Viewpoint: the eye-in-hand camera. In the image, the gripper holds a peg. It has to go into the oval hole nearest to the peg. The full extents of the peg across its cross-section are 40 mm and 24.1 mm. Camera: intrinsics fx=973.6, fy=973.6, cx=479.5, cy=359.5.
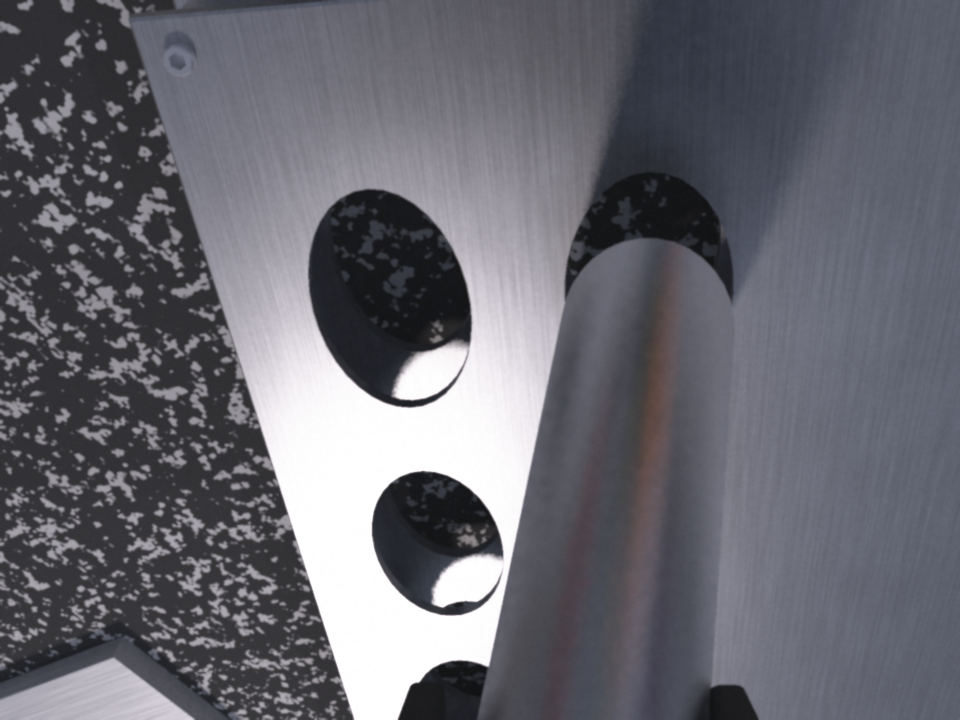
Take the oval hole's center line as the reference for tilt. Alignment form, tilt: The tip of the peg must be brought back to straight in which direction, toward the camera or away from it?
The tip must be brought back 13° away from the camera.
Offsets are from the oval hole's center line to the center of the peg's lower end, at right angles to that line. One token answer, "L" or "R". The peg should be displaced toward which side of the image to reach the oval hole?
R
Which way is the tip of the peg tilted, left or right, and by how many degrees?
Right, 10 degrees
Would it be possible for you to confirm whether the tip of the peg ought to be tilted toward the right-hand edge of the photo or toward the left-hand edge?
It ought to be tilted toward the left-hand edge.
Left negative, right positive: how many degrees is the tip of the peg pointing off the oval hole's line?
10°
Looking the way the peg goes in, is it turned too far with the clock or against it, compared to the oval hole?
With it
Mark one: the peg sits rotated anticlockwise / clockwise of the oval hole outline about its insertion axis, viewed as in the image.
clockwise
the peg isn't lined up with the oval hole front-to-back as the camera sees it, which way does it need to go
forward, toward the camera
